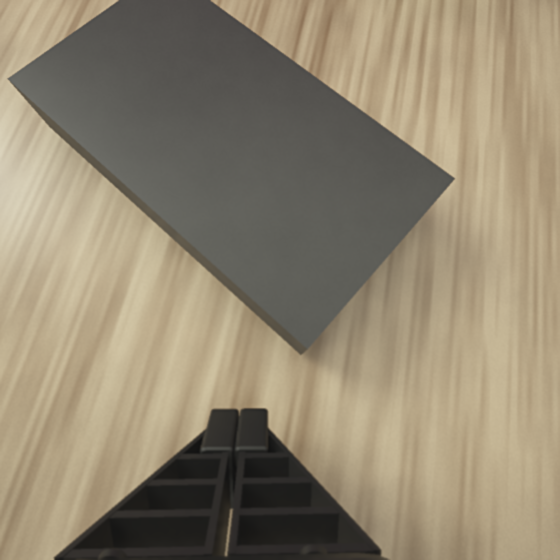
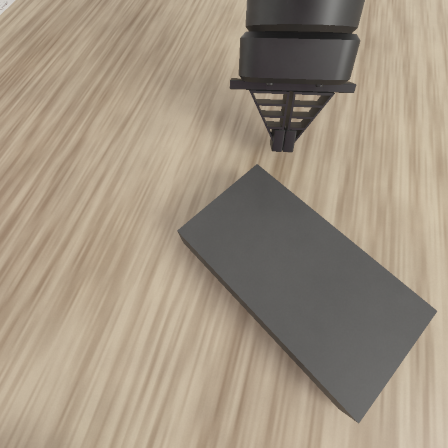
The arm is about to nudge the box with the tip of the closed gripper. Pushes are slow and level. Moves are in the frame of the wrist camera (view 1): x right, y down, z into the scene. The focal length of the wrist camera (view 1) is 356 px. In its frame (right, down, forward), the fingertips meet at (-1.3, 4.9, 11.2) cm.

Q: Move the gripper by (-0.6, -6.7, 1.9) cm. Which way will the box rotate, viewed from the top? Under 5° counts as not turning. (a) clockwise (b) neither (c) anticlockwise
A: c
